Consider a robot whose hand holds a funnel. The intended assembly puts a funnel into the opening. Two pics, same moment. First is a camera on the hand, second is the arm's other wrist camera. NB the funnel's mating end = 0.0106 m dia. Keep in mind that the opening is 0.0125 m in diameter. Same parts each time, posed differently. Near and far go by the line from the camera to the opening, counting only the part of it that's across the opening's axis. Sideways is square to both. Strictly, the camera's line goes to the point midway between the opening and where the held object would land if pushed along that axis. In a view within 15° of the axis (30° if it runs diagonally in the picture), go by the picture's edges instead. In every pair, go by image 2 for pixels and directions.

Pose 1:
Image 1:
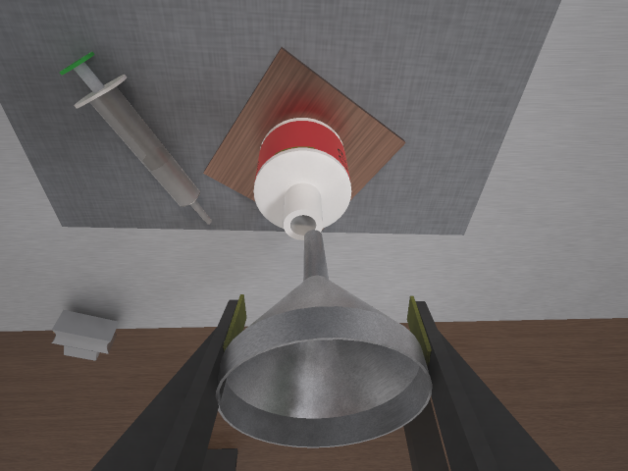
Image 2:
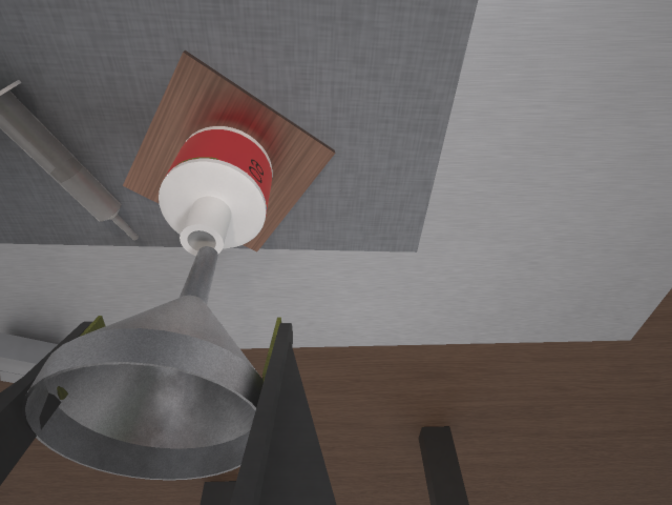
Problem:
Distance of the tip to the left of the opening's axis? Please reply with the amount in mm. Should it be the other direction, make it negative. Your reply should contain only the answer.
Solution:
-4

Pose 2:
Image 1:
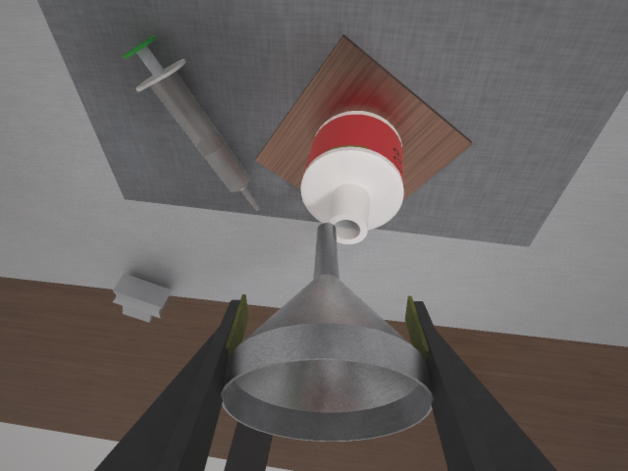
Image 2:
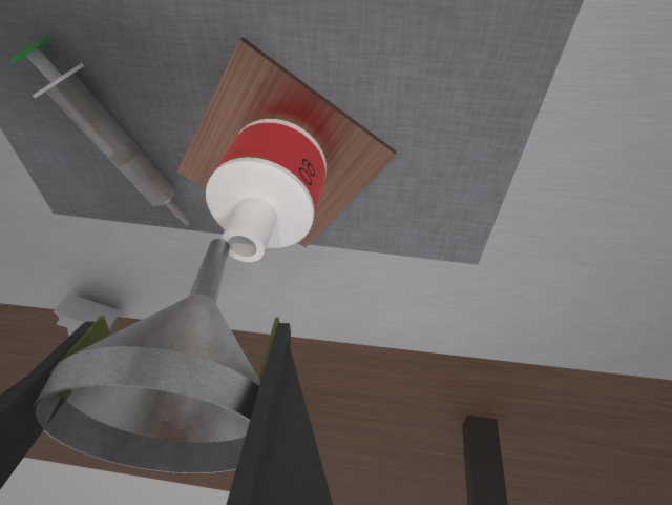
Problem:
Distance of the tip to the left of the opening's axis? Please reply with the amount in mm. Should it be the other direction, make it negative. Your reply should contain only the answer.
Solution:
8
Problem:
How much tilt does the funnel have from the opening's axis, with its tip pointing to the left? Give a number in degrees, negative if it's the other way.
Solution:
6
